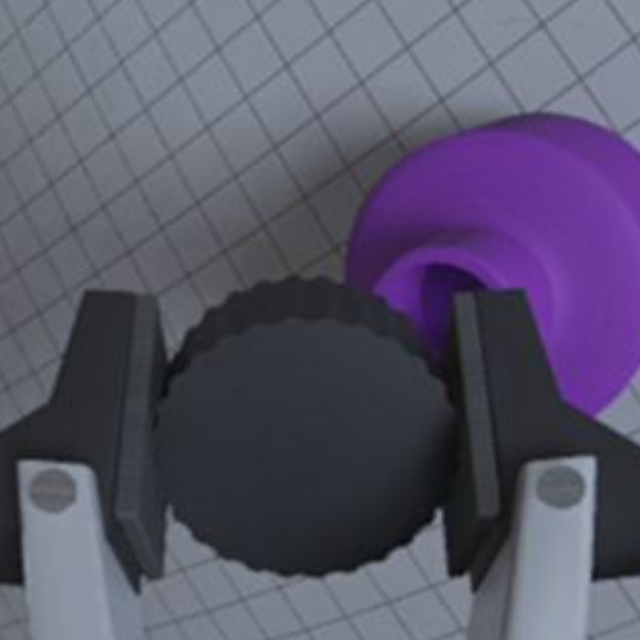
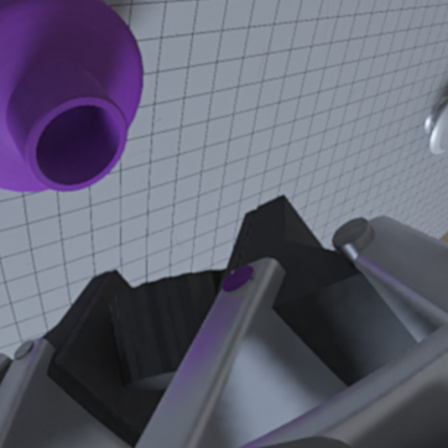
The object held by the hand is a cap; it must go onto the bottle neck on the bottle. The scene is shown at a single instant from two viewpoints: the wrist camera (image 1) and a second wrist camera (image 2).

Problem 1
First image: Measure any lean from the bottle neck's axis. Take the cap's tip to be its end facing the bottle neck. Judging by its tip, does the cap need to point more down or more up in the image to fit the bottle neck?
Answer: down
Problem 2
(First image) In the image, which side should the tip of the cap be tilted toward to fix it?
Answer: Right
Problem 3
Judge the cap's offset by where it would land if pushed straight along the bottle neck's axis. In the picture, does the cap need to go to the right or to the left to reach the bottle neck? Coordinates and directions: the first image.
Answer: It needs to go to the left.
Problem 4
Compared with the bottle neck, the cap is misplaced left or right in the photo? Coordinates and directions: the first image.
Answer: Right
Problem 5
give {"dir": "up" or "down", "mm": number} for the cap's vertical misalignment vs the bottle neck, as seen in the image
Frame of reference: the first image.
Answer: {"dir": "up", "mm": 4.1}
